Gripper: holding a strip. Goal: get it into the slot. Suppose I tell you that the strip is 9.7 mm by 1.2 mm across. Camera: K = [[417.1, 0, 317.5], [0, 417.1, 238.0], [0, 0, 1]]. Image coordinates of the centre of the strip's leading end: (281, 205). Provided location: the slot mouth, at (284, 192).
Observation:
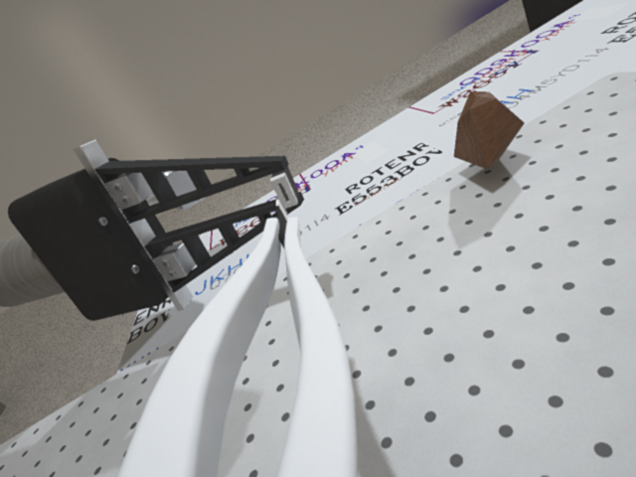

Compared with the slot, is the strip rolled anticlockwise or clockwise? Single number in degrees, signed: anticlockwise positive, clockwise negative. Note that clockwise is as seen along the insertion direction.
2

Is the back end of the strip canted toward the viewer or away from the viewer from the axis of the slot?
Away

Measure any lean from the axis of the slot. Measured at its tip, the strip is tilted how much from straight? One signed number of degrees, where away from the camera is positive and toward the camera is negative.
-3°

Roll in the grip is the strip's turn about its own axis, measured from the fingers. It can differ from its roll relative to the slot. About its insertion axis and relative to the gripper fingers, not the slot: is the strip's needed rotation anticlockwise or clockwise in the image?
clockwise

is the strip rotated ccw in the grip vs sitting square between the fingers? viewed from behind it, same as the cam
yes

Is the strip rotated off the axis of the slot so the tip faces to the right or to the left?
Left

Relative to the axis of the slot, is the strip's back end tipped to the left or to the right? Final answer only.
Right
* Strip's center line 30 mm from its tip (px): (283, 235)
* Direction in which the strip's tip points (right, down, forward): [-0.11, -0.48, 0.87]
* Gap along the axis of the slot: 17.9 mm
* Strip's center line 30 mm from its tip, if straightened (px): (276, 230)
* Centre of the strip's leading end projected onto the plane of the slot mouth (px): (284, 193)
